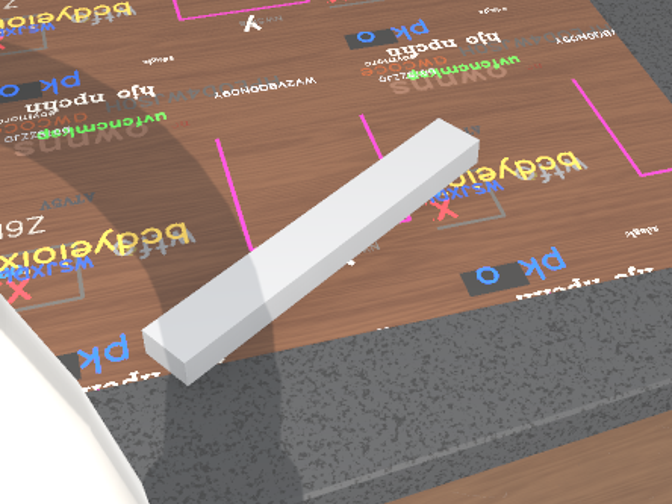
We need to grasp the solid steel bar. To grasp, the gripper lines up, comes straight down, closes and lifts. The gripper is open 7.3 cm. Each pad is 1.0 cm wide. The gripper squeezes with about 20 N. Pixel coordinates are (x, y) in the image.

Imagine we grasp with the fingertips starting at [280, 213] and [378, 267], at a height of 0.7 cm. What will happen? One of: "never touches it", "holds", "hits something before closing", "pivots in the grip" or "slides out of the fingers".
holds
